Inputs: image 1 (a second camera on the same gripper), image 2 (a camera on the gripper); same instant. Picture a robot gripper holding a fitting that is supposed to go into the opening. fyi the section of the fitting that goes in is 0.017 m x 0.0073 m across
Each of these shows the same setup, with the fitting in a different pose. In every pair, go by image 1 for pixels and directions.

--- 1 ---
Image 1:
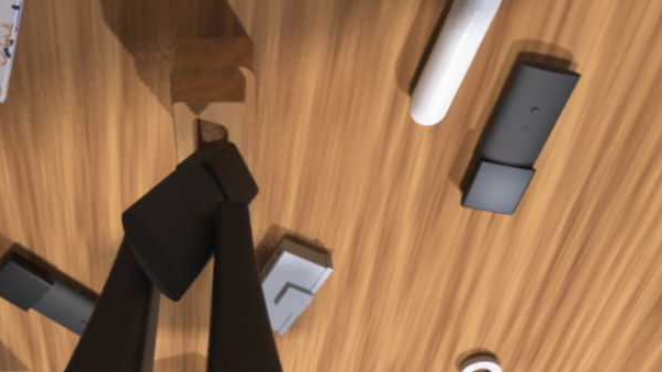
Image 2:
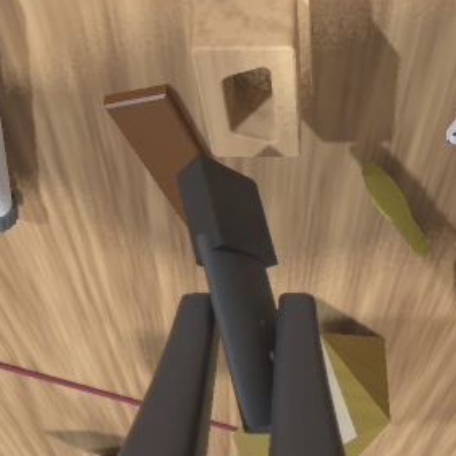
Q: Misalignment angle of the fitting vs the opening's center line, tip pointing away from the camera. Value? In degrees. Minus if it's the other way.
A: 11
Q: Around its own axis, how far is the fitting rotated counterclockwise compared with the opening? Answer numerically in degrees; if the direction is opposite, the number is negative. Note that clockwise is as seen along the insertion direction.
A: 30
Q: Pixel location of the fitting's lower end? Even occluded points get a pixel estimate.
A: (233, 172)
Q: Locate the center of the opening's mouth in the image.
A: (210, 152)
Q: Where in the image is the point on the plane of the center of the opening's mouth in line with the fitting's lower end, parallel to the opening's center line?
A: (235, 142)

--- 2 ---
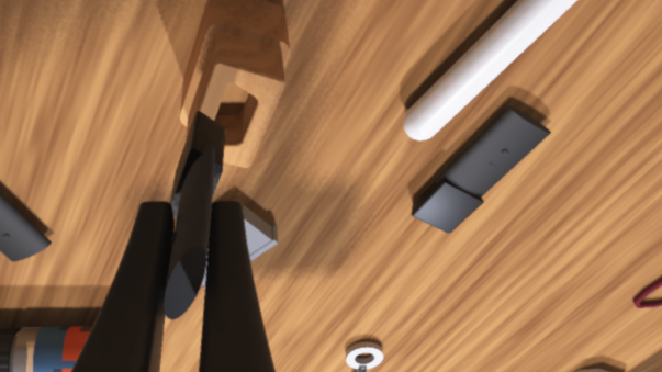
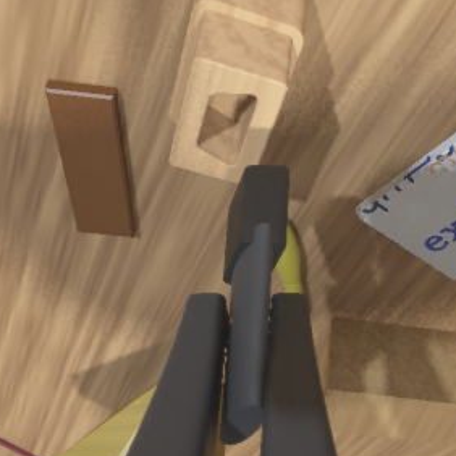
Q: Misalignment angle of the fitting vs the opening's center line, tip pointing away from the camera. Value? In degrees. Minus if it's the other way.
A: 6
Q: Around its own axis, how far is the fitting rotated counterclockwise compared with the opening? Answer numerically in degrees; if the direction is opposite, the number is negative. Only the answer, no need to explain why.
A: -1
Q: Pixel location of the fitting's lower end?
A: (201, 146)
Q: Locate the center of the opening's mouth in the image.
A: (233, 119)
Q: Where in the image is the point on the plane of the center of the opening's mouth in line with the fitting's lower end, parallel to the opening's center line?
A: (203, 111)

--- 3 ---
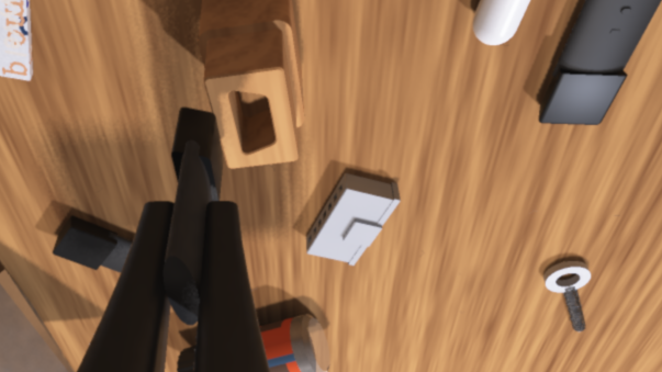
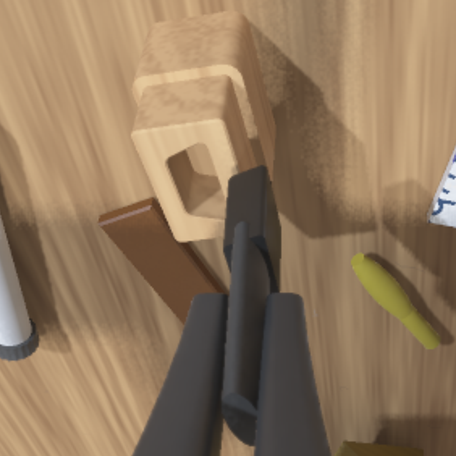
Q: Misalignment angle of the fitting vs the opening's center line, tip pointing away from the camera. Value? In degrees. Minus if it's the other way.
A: 7
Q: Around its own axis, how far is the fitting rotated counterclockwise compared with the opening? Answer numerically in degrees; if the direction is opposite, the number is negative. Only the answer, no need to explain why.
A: -3
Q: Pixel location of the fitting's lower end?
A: (203, 138)
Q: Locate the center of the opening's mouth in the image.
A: (253, 122)
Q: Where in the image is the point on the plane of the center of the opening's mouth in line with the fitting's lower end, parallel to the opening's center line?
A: (204, 124)

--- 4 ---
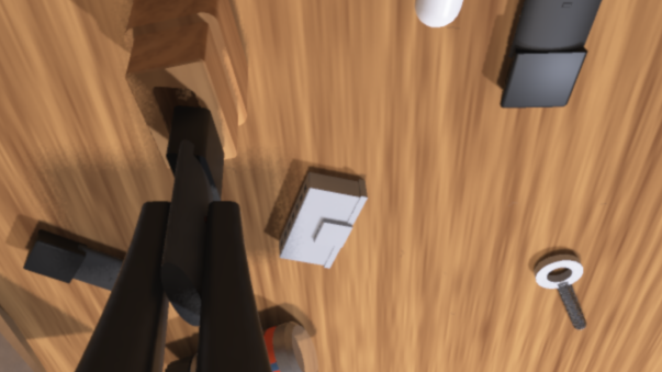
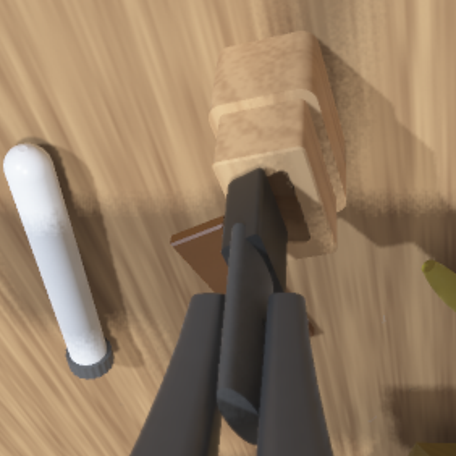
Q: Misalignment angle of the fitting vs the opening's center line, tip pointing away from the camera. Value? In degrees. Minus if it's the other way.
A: 3
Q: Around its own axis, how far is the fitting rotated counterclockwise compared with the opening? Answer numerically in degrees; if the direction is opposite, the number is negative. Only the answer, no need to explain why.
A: -1
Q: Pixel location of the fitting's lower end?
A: (201, 134)
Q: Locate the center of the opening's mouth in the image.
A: (183, 119)
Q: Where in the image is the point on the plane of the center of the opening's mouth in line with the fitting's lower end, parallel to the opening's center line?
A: (201, 130)
